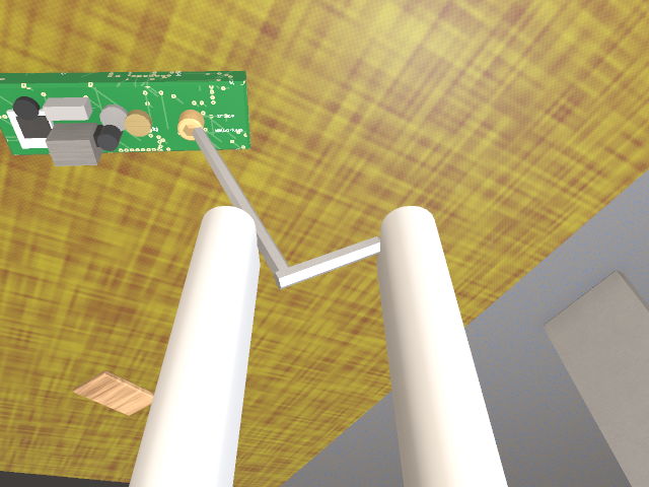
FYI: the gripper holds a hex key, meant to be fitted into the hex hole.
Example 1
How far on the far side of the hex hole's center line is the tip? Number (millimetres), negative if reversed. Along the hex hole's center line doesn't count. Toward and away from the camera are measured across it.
-1

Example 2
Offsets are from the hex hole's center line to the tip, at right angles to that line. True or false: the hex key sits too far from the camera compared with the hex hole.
False

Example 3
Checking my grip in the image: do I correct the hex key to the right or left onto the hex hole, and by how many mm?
Left, 2 mm

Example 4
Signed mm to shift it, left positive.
2 mm

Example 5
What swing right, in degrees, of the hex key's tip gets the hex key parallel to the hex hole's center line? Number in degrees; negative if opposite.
19

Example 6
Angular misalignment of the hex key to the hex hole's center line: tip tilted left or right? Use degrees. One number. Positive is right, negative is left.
-19

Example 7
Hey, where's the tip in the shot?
(198, 132)

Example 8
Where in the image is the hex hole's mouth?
(190, 130)

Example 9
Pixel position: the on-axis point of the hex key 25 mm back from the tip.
(229, 183)

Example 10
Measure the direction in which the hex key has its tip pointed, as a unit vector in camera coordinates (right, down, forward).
[-0.45, -0.61, 0.65]

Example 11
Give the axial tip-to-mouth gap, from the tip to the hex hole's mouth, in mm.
3

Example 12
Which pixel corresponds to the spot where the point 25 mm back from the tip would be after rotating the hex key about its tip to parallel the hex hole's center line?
(190, 189)

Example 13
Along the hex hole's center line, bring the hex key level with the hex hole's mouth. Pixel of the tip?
(198, 127)
